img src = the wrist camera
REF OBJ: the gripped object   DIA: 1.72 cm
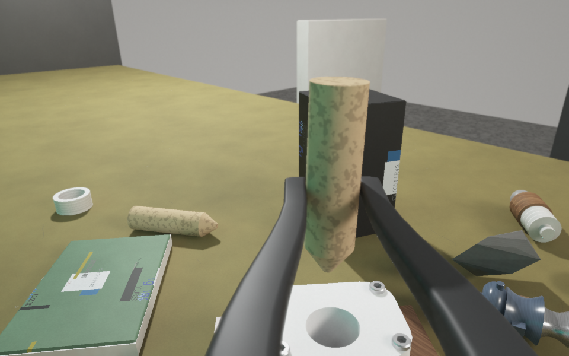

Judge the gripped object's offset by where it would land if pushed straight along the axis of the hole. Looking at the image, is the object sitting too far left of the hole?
Yes

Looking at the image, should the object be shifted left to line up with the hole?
No

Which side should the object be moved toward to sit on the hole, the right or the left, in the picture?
right

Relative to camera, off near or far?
Far
